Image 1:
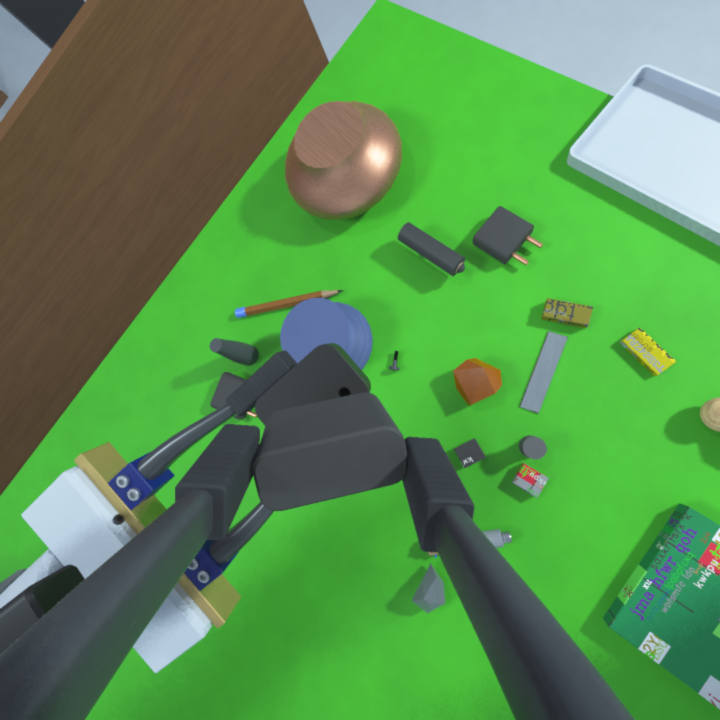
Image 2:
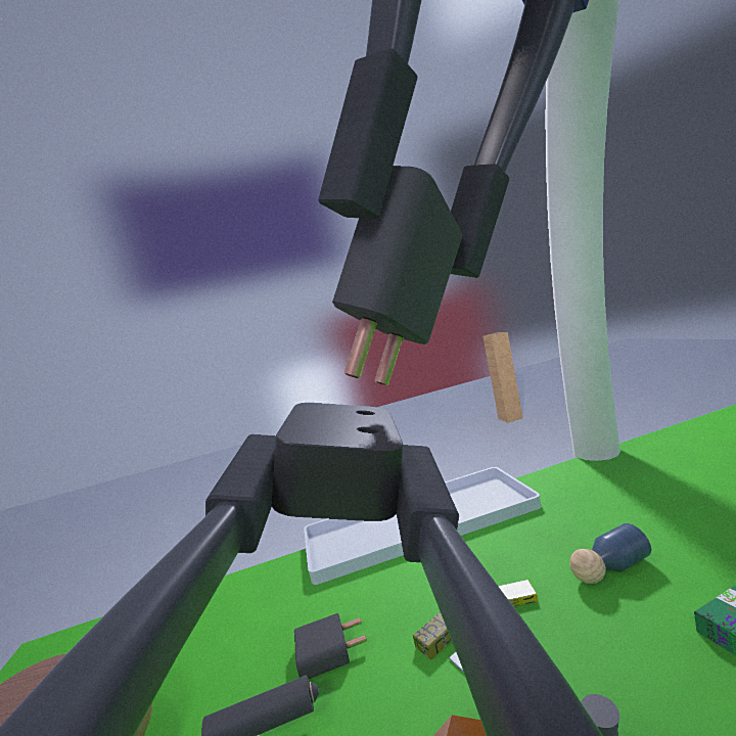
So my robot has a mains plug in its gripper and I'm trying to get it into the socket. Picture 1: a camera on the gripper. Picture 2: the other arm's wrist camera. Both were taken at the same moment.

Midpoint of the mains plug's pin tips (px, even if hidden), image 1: (323, 410)
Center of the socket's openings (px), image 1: (326, 408)
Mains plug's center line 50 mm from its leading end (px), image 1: (332, 467)
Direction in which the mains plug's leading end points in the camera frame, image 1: [-0.13, -0.17, 0.98]
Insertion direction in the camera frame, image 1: [0.10, -0.07, 0.99]
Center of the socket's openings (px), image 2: (366, 420)
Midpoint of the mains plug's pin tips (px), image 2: (367, 380)
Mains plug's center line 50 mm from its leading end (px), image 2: (421, 210)
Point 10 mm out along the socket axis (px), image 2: (369, 385)
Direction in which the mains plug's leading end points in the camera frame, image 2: [-0.30, 0.95, 0.00]
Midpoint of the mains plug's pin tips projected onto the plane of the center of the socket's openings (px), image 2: (364, 418)
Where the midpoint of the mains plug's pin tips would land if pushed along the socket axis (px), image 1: (328, 404)
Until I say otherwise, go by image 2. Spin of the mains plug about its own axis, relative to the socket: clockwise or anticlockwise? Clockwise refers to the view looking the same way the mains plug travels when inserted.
Clockwise
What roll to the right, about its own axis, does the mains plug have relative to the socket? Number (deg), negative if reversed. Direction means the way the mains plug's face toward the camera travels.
-31
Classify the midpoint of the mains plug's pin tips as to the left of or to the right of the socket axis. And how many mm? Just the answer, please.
Left, 0.7 mm
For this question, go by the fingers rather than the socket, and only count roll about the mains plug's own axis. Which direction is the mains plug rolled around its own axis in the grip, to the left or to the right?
Right
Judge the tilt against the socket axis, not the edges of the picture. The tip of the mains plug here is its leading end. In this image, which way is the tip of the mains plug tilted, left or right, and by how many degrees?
Left, 13 degrees
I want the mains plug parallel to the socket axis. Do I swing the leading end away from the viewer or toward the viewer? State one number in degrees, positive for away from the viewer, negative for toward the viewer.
7
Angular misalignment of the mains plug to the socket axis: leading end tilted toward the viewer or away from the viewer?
Toward
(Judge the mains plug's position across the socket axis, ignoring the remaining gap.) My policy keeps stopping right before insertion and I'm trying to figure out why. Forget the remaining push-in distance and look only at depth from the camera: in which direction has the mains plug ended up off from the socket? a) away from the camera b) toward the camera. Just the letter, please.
a
